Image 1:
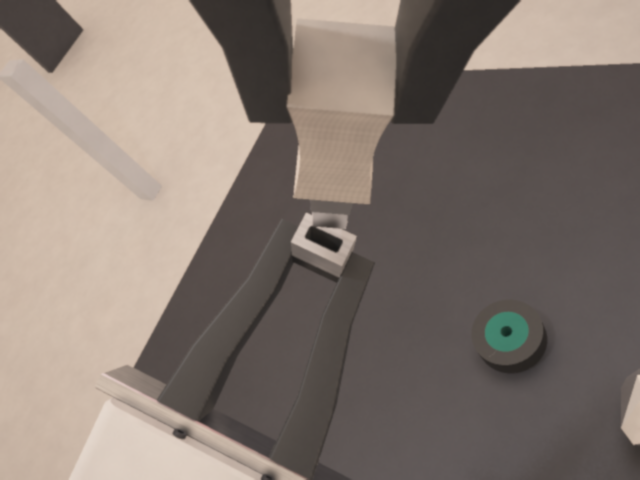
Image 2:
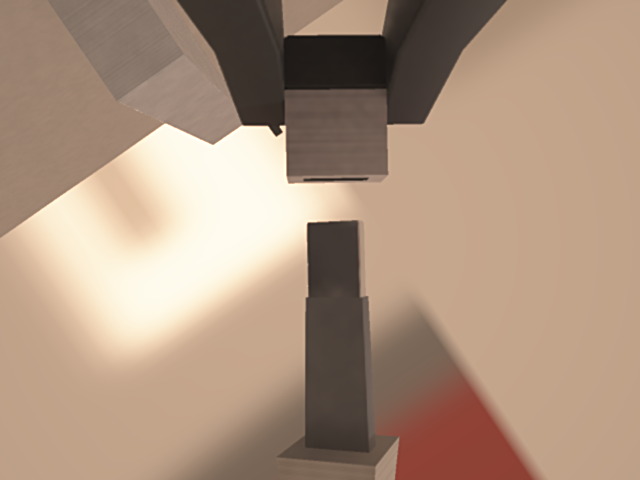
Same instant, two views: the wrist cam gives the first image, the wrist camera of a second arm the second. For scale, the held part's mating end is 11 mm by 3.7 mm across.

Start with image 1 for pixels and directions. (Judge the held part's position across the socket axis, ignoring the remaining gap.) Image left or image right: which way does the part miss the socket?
Image right
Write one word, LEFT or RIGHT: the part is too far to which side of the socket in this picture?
RIGHT
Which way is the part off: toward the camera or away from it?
Away from the camera, 3.2 mm.
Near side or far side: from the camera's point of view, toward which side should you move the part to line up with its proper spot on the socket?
Near side
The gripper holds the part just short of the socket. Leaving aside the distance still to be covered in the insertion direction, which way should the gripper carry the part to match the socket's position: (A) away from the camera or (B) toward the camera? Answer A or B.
B
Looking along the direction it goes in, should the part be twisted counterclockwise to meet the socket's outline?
No.
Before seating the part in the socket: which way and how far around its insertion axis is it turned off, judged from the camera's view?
counterclockwise 21°
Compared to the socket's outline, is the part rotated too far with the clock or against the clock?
against
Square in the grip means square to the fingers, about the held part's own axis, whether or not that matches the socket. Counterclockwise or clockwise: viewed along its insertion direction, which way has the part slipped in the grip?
It has slipped clockwise in the grip.
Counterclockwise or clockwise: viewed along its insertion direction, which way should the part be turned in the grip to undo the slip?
It should be turned counterclockwise in the grip.
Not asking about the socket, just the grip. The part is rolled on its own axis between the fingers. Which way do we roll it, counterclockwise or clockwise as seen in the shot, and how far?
Counterclockwise, 5°
